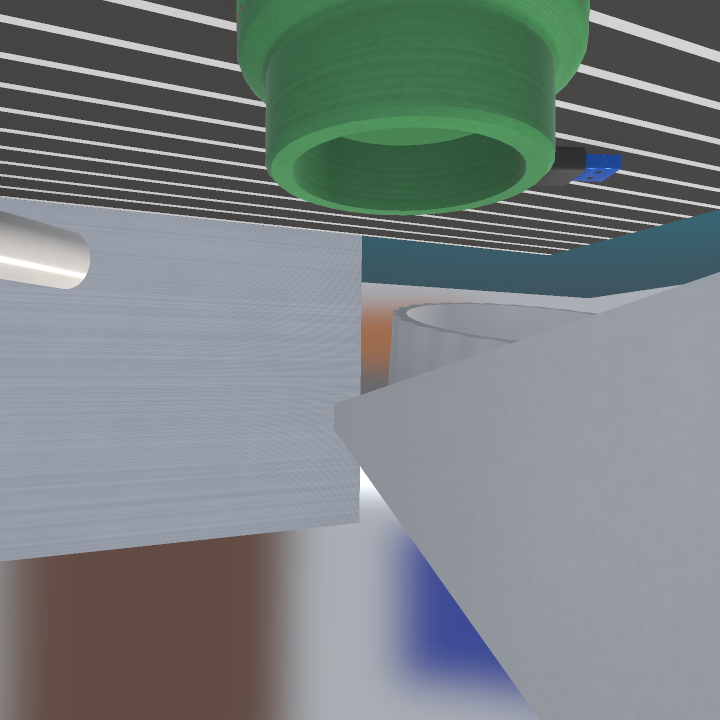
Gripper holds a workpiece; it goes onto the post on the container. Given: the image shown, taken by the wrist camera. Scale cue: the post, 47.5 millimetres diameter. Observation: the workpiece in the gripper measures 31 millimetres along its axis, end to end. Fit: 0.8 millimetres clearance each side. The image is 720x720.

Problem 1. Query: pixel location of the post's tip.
(406, 177)
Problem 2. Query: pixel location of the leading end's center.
(530, 320)
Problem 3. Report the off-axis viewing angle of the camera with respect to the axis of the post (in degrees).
71°
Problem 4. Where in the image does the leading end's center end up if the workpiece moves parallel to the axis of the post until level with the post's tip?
(530, 206)
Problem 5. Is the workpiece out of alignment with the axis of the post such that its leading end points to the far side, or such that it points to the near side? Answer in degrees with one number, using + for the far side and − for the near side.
-13
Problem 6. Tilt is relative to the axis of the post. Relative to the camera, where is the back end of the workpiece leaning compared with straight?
Away from the camera
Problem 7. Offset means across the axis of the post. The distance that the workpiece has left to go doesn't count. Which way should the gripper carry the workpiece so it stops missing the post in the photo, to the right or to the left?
It should carry it to the left.
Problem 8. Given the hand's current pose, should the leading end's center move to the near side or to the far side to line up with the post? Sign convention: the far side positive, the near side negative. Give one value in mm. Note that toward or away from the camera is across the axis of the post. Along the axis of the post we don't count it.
-20.6
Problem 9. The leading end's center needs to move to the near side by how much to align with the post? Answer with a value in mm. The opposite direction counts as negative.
20.6
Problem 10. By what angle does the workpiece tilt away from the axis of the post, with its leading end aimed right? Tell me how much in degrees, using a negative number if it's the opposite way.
5
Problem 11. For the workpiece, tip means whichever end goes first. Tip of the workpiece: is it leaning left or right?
Right.
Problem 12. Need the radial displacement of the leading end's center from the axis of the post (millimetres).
30.3 mm
